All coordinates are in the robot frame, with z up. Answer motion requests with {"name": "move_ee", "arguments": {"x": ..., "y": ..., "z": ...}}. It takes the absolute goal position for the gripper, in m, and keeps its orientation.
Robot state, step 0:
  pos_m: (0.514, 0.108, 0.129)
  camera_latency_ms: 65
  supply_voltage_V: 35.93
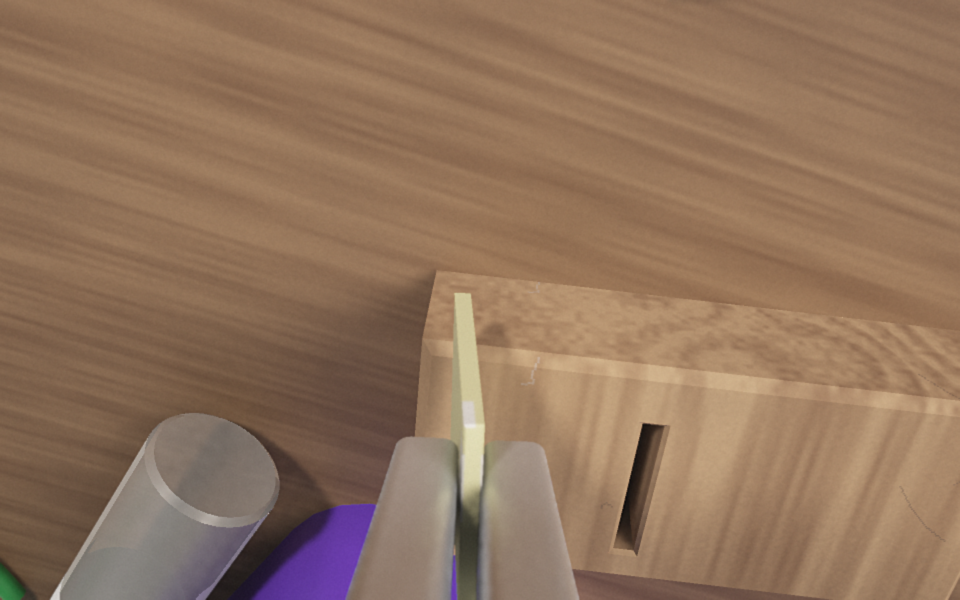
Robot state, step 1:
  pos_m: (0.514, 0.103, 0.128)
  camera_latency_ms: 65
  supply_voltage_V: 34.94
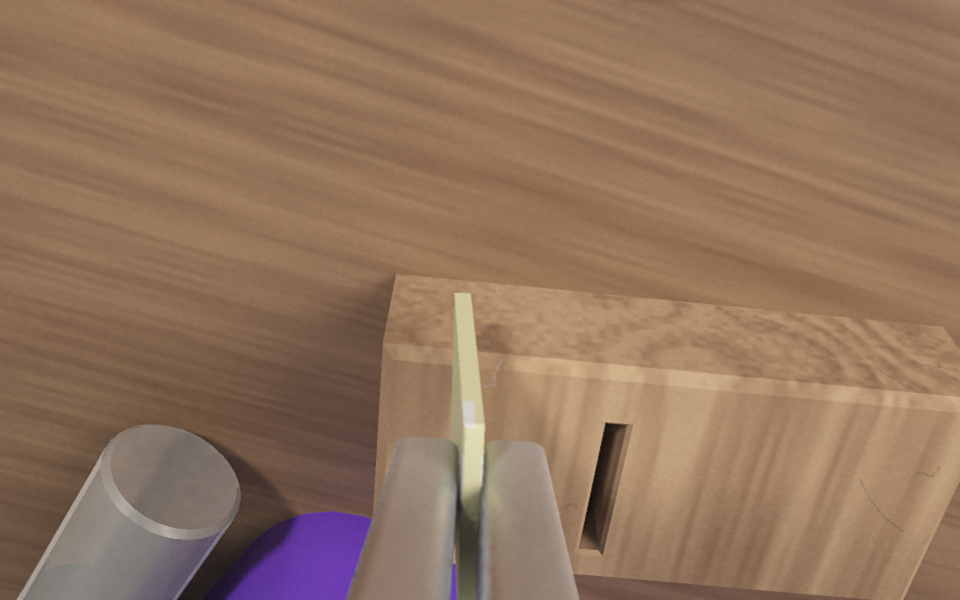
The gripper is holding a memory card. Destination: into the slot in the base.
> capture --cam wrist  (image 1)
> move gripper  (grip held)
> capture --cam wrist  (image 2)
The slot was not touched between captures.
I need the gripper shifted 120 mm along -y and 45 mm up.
{"name": "move_ee", "arguments": {"x": 0.514, "y": -0.017, "z": 0.173}}
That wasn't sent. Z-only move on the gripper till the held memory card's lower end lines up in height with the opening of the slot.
{"name": "move_ee", "arguments": {"x": 0.514, "y": 0.103, "z": 0.127}}
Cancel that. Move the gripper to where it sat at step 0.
{"name": "move_ee", "arguments": {"x": 0.514, "y": 0.108, "z": 0.129}}
